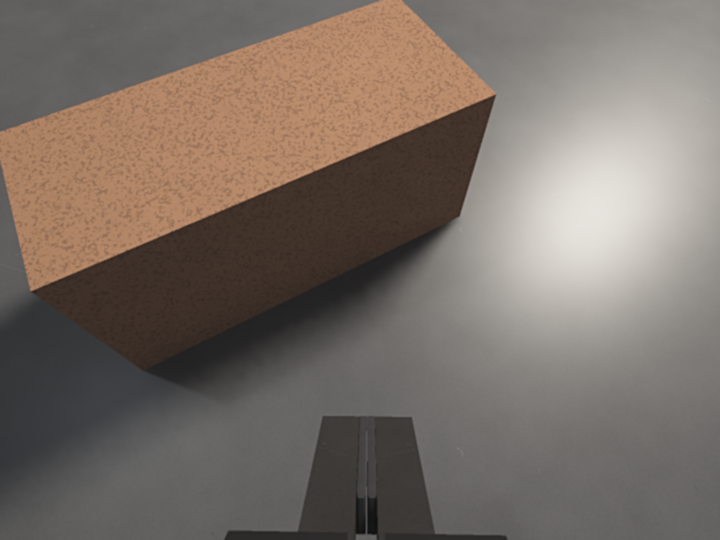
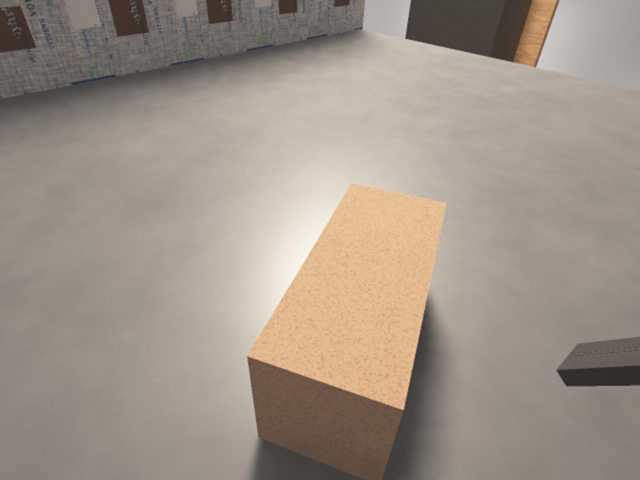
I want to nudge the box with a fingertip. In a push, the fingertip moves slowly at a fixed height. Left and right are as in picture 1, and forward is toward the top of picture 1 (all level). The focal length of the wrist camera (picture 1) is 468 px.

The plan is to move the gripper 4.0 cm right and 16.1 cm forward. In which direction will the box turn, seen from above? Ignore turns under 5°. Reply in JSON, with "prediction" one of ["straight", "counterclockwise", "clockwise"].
{"prediction": "counterclockwise"}

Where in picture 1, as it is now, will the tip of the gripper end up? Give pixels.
(455, 53)

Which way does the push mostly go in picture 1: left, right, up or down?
up

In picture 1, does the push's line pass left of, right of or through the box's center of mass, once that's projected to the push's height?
Right of it

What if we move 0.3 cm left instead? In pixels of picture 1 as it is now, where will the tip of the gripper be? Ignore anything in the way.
(355, 430)

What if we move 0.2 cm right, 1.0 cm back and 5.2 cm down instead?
(371, 486)

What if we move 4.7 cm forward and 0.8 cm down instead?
(366, 292)

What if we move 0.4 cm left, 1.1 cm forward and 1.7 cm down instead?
(354, 404)

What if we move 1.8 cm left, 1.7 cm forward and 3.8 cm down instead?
(318, 401)

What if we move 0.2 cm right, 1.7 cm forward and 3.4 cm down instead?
(371, 398)

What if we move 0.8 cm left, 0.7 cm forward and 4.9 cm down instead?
(345, 435)
